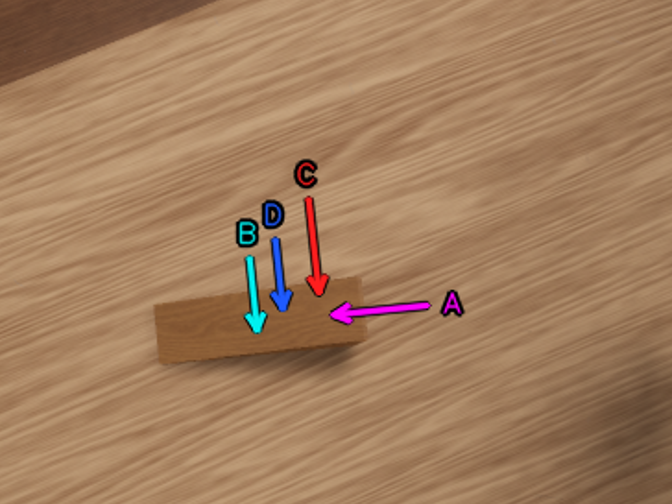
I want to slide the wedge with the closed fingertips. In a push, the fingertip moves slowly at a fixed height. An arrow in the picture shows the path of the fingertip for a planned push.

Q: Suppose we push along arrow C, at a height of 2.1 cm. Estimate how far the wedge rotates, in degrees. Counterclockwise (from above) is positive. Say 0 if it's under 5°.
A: -13
